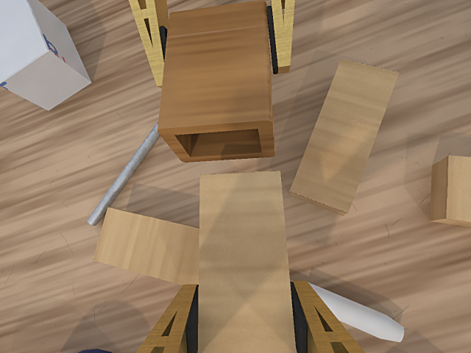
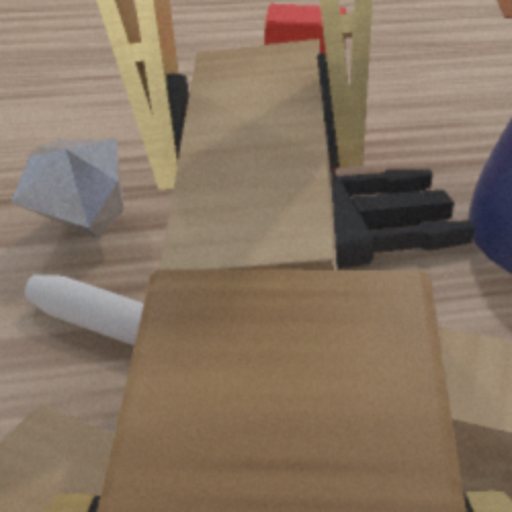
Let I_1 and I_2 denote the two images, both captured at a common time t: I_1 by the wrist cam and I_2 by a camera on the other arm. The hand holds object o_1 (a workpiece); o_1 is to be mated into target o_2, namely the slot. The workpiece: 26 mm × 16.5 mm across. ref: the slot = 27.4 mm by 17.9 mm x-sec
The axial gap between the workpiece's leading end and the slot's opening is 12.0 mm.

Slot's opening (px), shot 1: [220, 144]
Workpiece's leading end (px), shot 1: [241, 181]
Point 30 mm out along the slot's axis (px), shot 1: [219, 230]
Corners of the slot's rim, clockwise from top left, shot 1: [174, 135], [258, 128], [262, 152], [190, 157]
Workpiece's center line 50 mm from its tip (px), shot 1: [247, 342]
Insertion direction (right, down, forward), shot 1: [0.00, -0.94, 0.35]
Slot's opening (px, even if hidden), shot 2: [290, 341]
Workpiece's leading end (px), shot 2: [252, 305]
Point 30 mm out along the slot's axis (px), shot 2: [295, 203]
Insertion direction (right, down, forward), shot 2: [-0.05, 0.62, -0.79]
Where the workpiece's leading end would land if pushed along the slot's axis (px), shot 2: [247, 366]
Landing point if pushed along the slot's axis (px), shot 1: [240, 149]

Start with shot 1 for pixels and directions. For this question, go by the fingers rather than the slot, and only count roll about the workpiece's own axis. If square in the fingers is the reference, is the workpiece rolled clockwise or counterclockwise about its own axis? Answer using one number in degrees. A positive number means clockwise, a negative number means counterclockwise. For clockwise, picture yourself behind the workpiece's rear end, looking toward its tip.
-2

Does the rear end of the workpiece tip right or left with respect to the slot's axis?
Right

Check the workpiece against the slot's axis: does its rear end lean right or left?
Right

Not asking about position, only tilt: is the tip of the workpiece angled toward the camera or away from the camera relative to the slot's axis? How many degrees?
0°

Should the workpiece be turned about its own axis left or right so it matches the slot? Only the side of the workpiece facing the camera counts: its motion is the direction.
Left

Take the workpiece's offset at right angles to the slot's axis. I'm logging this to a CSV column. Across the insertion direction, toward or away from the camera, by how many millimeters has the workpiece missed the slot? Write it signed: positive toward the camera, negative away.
-4.3

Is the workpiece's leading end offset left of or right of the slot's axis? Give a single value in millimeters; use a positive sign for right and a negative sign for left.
+7.1

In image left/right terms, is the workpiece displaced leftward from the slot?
No
